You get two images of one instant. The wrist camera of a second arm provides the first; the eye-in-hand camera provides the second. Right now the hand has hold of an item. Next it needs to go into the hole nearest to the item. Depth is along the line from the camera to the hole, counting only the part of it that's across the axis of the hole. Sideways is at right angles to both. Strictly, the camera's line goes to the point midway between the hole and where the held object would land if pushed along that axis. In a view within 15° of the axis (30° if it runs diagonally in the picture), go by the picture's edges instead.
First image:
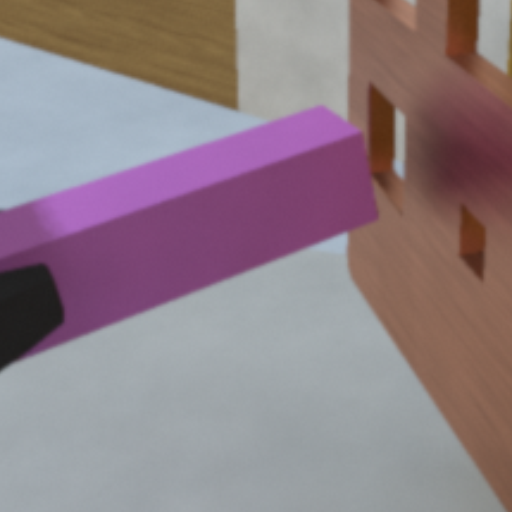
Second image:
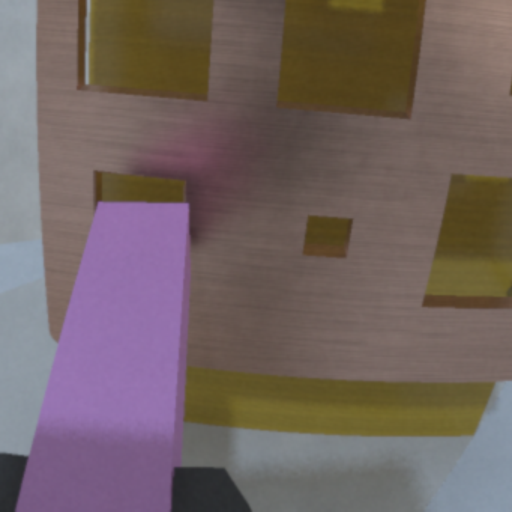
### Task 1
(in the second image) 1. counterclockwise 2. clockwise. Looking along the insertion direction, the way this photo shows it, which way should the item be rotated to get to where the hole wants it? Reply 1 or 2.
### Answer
2

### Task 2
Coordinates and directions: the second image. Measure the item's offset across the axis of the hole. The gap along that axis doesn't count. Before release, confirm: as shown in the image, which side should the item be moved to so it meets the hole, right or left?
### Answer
Left

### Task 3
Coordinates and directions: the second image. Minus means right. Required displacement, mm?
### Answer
4 mm

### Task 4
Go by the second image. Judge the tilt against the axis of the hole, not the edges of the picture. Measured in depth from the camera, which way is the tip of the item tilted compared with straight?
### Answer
Toward the camera

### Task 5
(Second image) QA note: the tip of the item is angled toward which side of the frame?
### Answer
Left

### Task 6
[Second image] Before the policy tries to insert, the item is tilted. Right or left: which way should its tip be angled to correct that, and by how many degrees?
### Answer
Right, 10 degrees
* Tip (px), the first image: (351, 160)
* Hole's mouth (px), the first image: (385, 147)
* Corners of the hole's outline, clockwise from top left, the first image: (369, 83), (404, 117), (402, 214), (367, 173)
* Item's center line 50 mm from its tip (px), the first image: (107, 248)
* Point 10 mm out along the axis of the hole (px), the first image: (339, 153)
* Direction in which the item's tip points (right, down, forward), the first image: [0.84, -0.30, 0.45]
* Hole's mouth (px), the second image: (137, 218)
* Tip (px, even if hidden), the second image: (146, 237)
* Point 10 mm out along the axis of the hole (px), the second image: (127, 237)
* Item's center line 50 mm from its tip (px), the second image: (118, 423)
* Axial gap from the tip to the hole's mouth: 9 mm
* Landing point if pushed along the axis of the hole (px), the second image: (153, 220)
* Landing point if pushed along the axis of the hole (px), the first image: (391, 155)
